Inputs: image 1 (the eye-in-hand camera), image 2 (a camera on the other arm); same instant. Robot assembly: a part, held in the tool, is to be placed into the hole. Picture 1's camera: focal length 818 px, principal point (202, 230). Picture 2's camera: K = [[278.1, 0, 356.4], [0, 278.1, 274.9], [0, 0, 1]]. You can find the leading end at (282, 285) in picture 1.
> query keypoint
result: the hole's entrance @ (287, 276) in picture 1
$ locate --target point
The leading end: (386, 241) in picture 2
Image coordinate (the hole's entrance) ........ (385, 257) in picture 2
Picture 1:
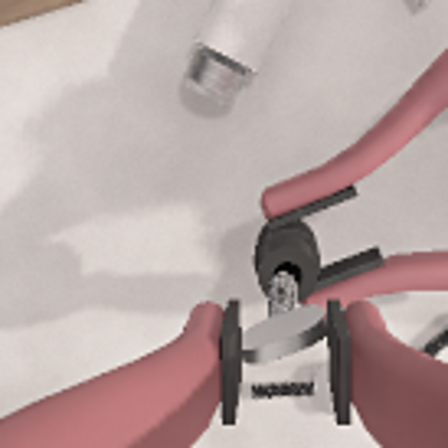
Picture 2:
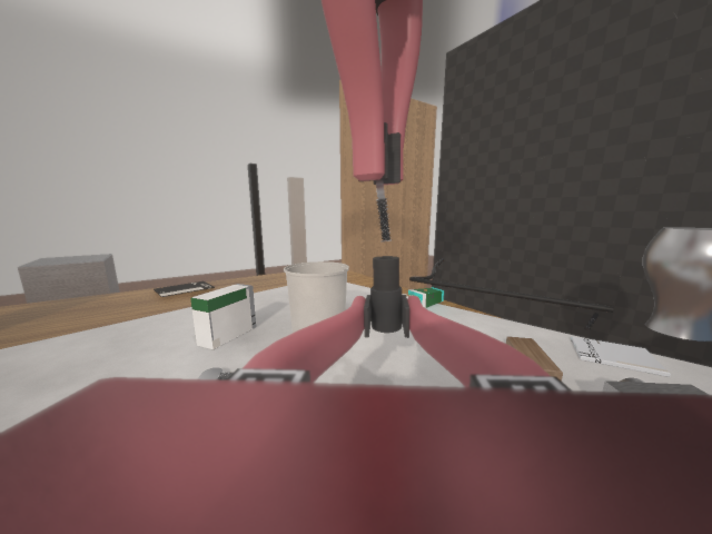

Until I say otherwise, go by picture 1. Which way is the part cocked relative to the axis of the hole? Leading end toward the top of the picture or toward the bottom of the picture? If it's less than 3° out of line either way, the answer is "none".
up

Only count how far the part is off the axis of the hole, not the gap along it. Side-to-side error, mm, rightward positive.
-1.2 mm

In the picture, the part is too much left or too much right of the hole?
Too much left

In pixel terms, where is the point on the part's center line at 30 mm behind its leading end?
(283, 339)

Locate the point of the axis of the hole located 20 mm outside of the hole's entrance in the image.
(288, 297)

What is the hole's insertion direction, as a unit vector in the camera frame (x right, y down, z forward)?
[0.09, -0.16, 0.98]

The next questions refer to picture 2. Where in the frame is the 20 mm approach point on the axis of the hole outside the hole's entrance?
(385, 219)

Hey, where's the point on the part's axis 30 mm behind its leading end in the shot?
(379, 182)

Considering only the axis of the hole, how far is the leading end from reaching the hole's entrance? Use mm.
8.7 mm

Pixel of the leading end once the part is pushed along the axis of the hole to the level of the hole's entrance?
(386, 257)

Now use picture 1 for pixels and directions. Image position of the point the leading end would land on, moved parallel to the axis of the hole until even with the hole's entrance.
(282, 276)
